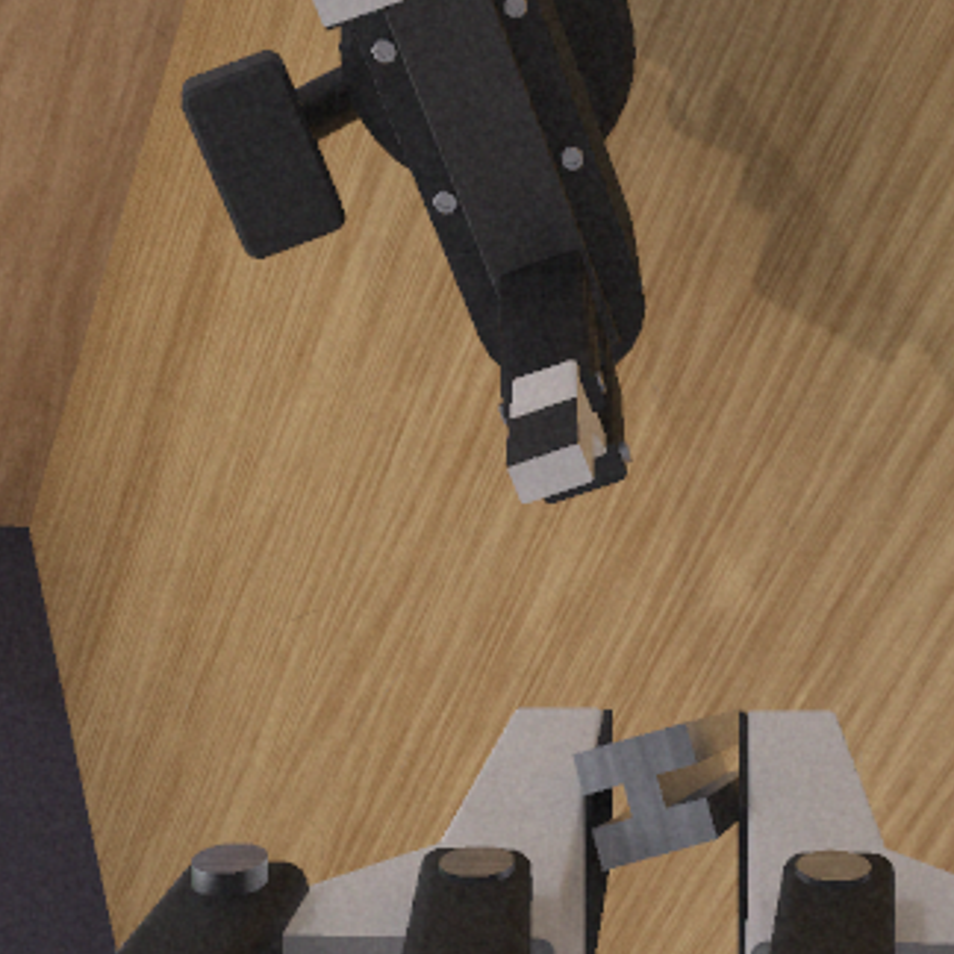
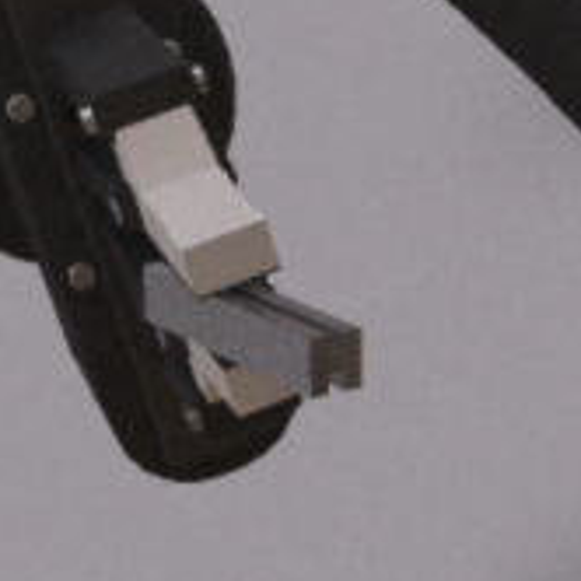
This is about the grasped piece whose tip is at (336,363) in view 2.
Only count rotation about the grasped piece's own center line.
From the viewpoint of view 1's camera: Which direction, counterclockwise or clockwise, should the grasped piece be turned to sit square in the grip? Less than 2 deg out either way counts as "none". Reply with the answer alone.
Clockwise
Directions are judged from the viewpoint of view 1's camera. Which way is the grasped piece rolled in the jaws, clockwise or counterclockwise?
Counterclockwise
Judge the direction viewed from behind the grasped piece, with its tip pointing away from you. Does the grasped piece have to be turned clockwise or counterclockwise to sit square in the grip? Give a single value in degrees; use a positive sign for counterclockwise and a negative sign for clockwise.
-16.4
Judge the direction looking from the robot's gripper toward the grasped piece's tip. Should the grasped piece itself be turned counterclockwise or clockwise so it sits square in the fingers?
Clockwise
